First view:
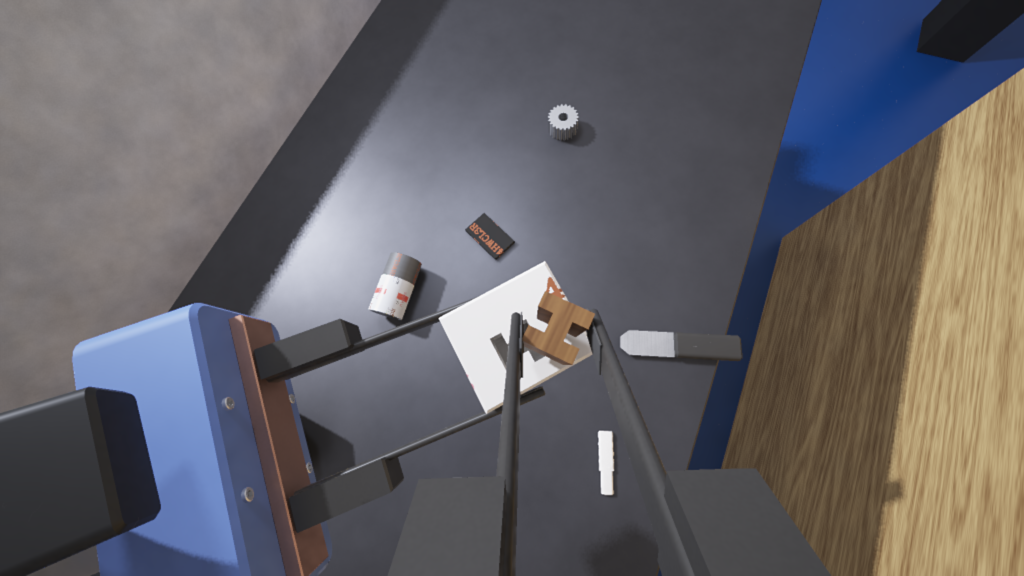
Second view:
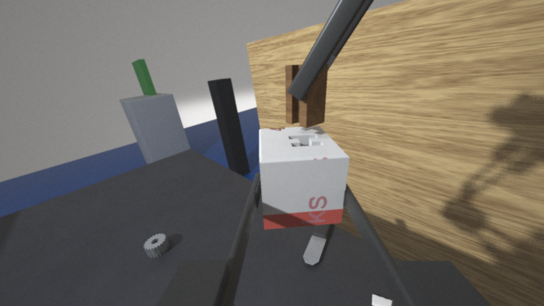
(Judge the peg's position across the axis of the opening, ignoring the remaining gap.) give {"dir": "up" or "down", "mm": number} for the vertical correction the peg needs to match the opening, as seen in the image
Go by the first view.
{"dir": "down", "mm": 4.1}
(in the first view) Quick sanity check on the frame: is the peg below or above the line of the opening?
Above
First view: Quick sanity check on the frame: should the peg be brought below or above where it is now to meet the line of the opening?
Below
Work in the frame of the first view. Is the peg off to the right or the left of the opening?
It's off to the right.
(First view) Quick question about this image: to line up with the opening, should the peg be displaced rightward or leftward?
It should be displaced leftward.
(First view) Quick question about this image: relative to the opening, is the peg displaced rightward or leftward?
It's displaced rightward.
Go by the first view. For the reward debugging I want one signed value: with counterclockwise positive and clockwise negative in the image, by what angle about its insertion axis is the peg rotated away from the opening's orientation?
36°
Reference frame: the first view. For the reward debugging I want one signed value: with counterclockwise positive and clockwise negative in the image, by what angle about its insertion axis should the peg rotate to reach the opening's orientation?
-36°
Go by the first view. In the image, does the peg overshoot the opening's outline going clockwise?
No.
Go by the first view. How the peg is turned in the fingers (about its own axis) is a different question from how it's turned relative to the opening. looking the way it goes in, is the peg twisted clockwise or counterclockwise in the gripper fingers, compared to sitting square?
clockwise
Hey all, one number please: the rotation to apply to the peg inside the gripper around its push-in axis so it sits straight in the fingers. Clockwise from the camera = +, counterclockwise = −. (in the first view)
-28°
